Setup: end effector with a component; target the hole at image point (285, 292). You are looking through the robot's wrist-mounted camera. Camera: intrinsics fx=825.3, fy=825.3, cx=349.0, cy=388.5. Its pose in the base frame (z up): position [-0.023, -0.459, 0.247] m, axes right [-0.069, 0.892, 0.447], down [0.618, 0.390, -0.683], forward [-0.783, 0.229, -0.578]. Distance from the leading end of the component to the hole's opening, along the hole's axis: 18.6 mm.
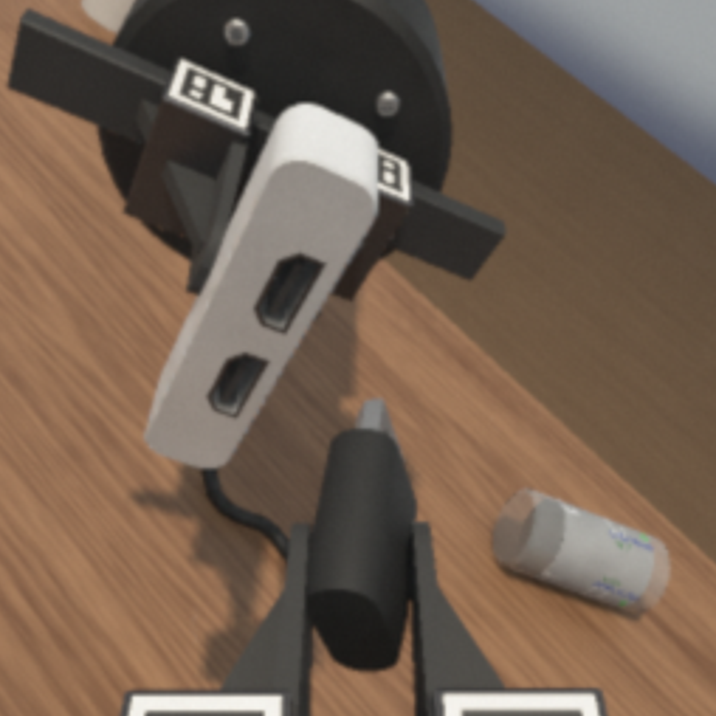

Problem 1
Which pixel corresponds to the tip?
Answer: (380, 431)

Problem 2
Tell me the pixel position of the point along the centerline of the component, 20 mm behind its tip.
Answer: (366, 534)

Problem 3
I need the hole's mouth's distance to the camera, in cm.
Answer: 13.4 cm

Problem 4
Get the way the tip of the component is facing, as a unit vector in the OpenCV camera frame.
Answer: [0.13, -0.67, 0.74]

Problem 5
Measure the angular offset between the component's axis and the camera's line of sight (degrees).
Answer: 45.3

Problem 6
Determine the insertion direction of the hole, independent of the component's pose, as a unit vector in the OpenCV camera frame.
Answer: [0.03, -0.70, 0.71]

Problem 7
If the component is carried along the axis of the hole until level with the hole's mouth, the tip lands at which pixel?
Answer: (380, 351)

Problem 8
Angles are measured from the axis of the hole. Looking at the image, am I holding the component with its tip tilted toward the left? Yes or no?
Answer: No

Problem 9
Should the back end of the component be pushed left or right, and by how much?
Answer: Right, 5.7°

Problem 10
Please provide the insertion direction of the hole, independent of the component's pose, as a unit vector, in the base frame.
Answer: [-0.99, -0.08, 0.08]

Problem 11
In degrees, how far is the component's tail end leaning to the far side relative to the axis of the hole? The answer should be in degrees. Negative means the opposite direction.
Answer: -2.0

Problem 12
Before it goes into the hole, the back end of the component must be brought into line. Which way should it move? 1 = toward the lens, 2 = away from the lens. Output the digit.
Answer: 2

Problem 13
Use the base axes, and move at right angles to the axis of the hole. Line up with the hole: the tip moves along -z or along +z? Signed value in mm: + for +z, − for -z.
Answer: 4.0

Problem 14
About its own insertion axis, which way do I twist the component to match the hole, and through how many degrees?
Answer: Clockwise, through 42.4 degrees.

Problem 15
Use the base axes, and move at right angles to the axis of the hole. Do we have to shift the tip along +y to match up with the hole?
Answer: No

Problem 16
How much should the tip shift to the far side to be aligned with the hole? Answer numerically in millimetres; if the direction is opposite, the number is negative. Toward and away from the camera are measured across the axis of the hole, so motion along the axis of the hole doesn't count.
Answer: -11.3

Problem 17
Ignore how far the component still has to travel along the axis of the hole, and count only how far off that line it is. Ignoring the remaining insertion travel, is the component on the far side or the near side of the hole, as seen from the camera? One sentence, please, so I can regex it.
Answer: It is on the far side.

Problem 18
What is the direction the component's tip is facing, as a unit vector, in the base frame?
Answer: [-1.00, 0.02, 0.09]

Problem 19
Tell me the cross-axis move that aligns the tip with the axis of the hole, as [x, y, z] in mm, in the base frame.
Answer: [2.0, -19.5, 4.0]
